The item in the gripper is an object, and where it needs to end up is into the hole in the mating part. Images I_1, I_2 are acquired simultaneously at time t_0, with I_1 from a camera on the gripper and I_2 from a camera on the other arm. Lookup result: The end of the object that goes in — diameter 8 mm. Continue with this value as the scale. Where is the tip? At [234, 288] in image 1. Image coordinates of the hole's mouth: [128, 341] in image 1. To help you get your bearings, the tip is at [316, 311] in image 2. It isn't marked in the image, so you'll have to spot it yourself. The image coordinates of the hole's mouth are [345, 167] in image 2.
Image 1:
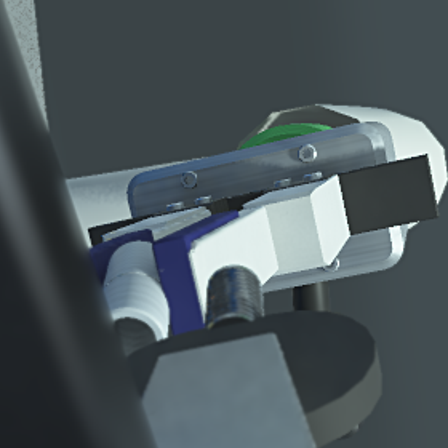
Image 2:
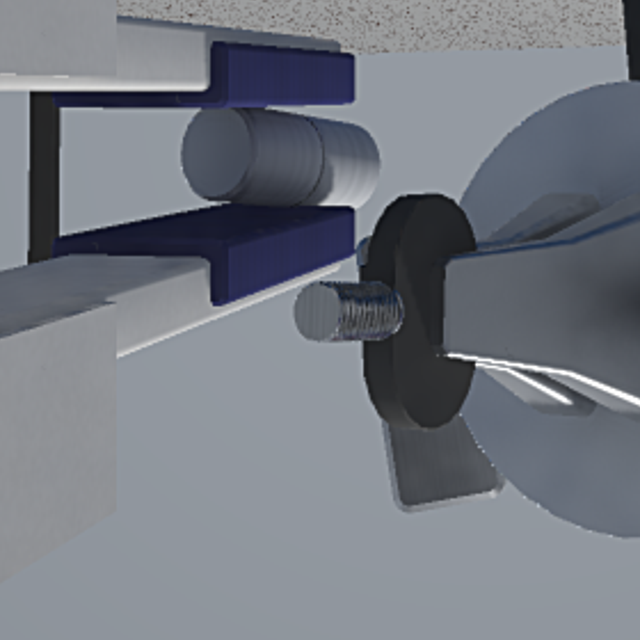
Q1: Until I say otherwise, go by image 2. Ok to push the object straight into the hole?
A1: No. Move the object 18.4 mm toward the top of the picture and 6.9 mm nearer to the camera. Then guide it straight in.
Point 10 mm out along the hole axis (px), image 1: [122, 377]
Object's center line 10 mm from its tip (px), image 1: [234, 323]
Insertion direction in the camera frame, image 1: [0.00, -0.49, 0.87]
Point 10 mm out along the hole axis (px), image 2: [391, 173]
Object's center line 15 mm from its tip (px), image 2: [381, 311]
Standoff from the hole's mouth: 5.1 mm
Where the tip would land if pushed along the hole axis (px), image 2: [291, 312]
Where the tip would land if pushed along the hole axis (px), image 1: [234, 272]

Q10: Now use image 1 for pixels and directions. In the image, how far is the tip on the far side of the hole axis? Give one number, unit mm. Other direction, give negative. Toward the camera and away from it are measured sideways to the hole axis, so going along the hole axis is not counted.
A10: -13.2

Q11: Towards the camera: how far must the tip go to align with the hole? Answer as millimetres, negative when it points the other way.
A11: -13.2
